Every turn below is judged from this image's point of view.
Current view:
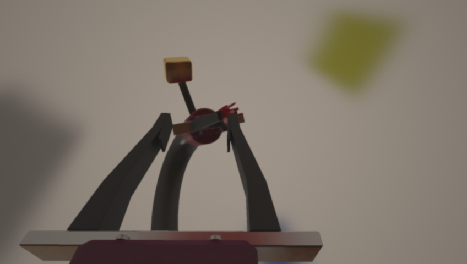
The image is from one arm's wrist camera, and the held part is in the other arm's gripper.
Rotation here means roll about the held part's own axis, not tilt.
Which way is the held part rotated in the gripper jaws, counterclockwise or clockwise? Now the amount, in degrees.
19° counterclockwise
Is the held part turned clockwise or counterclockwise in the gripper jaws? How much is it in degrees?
19° counterclockwise
